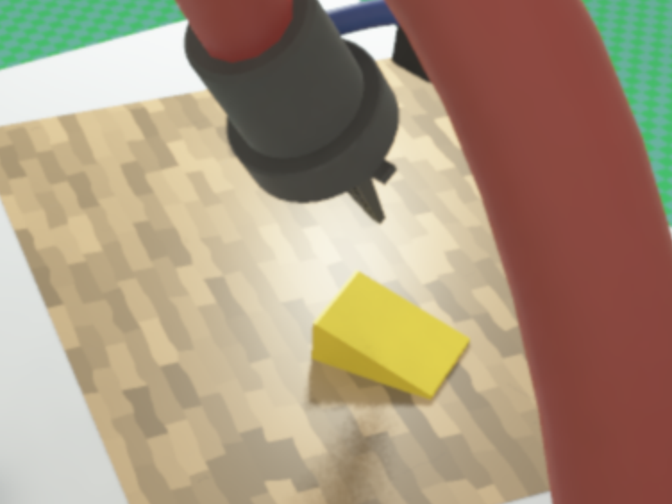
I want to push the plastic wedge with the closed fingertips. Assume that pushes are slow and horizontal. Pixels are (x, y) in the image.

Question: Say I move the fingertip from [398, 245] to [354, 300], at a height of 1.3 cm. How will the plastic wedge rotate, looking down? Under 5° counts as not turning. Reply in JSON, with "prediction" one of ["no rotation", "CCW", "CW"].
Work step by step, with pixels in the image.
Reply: In the image, it goes mostly down.
The center of mass is at [376, 333]. Projected to the push's height, it's at [376, 327].
The push's line passes left of the center of mass.
Pushing down, left of the center of mass, turns it counterclockwise.
Answer: {"prediction": "CCW"}
